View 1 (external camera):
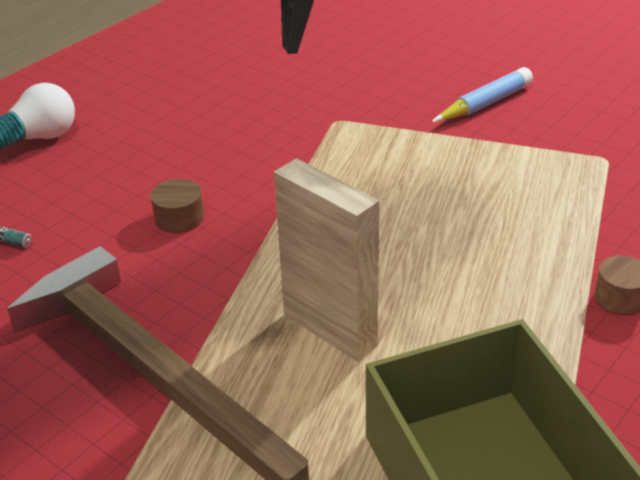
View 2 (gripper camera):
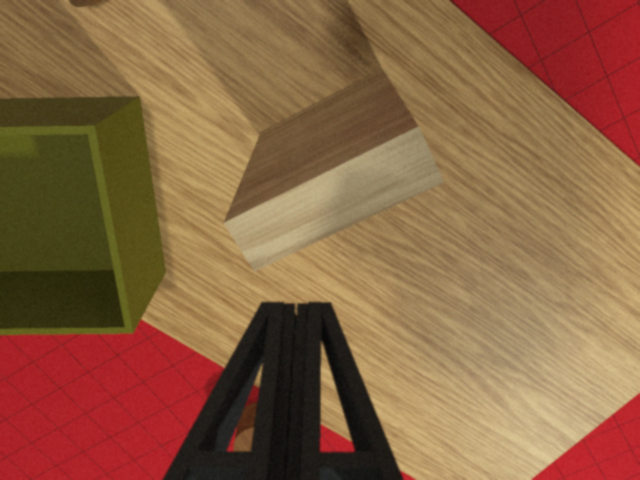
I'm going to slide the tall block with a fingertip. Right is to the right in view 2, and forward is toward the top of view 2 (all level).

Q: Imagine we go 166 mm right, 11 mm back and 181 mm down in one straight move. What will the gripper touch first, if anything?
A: Nothing
